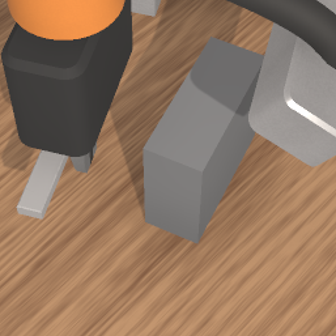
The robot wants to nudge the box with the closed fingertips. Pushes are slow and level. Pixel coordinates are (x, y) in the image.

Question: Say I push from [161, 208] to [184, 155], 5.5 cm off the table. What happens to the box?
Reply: It slides along with almost no turn.
